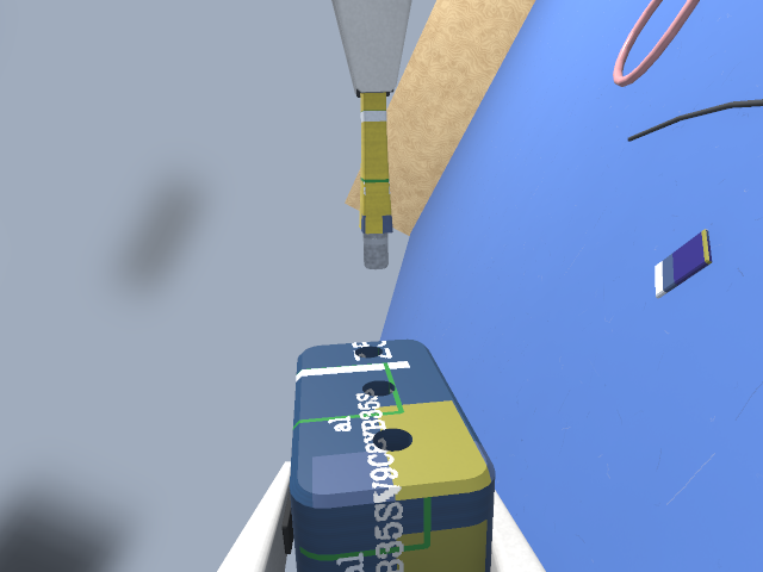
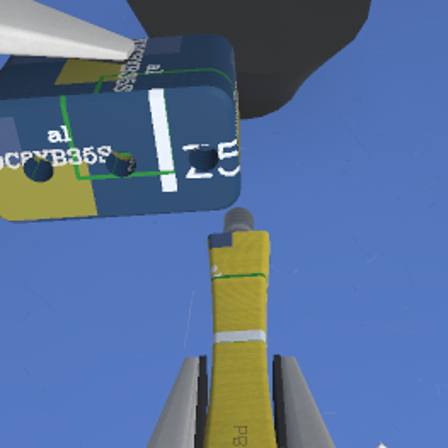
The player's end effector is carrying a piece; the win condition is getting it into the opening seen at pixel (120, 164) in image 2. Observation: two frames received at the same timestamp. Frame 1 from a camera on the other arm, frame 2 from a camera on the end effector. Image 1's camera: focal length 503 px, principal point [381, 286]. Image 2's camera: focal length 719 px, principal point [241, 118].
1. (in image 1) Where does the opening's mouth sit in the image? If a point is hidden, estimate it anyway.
[378, 388]
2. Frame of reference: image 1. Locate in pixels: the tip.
[376, 266]
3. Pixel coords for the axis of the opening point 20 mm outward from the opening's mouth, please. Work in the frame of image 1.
[376, 308]
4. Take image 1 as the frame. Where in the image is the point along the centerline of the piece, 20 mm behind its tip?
[374, 195]
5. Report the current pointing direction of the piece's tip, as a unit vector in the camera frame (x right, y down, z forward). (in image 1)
[0.02, 0.96, 0.28]
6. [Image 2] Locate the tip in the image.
[238, 217]
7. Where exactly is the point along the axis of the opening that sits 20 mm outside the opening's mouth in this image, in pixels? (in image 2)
[108, 208]
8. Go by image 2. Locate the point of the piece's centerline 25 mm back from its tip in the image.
[239, 291]
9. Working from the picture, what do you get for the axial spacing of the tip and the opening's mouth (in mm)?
22.0
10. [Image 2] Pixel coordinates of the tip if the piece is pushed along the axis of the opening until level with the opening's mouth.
[238, 168]
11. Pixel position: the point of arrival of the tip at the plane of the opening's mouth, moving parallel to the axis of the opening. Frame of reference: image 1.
[378, 339]
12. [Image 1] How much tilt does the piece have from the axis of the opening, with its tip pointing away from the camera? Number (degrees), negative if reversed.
0
